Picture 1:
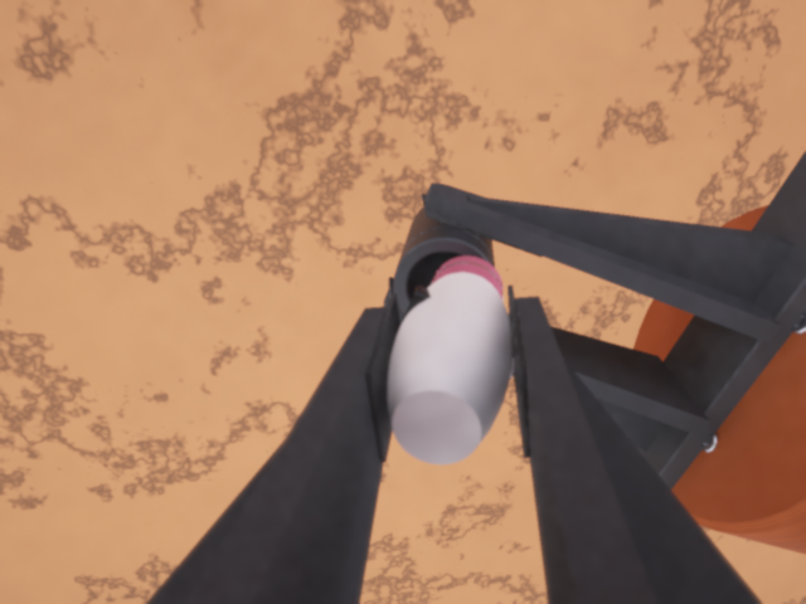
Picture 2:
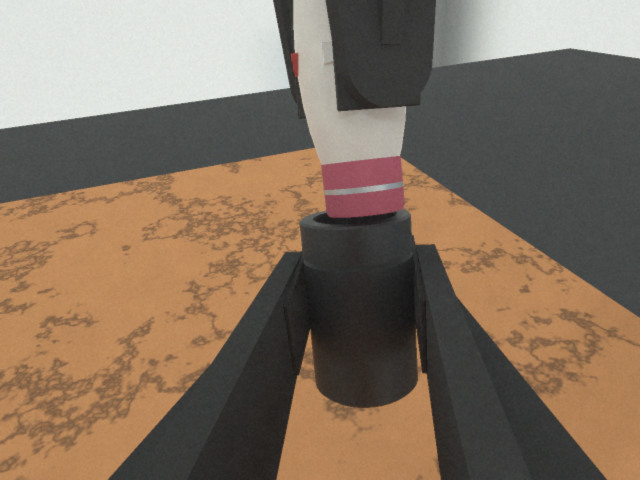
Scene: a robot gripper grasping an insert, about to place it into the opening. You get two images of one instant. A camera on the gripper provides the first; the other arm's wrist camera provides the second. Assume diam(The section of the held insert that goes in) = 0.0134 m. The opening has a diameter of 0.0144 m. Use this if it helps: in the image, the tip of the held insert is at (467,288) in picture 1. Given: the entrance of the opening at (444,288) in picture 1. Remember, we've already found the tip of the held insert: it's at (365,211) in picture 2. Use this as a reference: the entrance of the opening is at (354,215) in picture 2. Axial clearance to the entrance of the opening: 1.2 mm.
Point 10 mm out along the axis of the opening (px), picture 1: (442,309)
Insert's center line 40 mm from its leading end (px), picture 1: (440,407)
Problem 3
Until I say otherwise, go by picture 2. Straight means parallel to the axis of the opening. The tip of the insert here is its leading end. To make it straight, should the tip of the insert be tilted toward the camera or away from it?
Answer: The tip should be tilted 4° away from the camera.
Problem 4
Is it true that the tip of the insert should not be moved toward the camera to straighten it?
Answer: Yes
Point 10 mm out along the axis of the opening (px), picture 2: (350,159)
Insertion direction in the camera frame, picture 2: [0.09, 0.97, 0.23]
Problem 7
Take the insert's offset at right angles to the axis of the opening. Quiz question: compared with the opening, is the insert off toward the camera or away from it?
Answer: Toward it
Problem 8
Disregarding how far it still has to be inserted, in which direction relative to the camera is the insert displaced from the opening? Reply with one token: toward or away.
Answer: toward
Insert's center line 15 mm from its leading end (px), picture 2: (356,122)
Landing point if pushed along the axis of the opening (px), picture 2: (366,218)
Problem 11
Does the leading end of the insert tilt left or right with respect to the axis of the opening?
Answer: Right
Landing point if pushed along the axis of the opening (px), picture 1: (467,285)
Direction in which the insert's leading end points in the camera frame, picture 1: [0.18, -0.41, 0.89]
